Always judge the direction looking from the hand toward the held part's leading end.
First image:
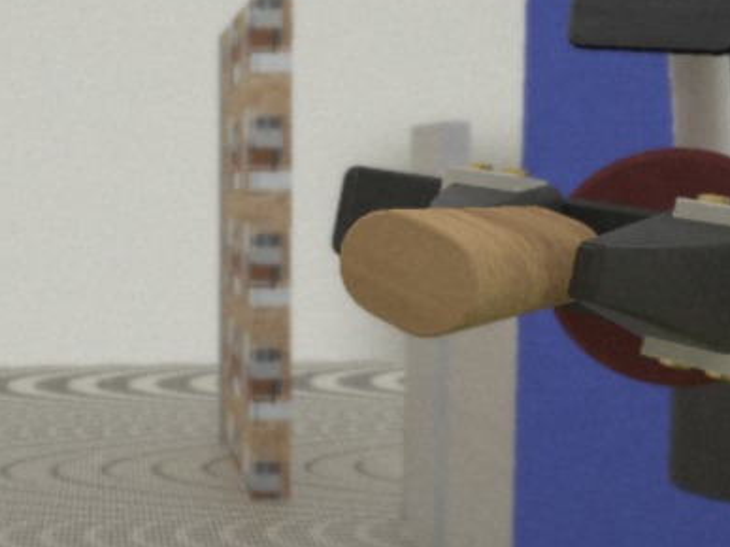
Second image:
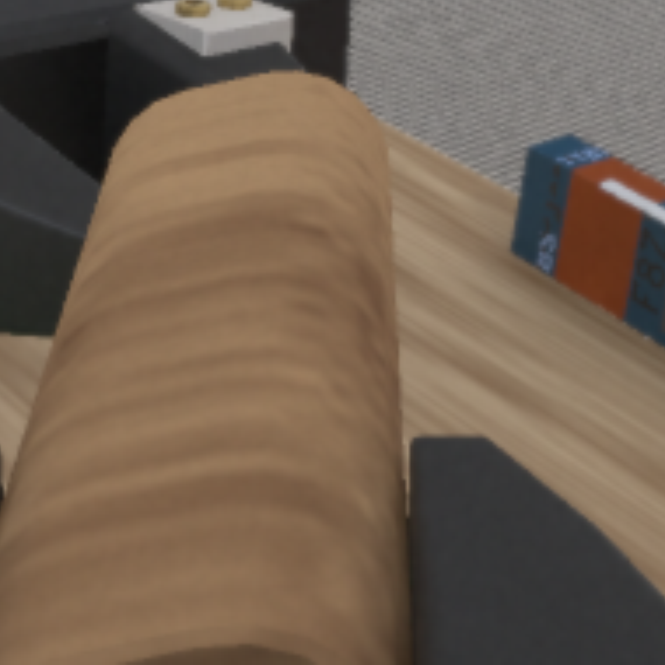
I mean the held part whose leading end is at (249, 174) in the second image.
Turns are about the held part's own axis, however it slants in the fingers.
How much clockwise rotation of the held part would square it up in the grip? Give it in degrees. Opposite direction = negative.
13
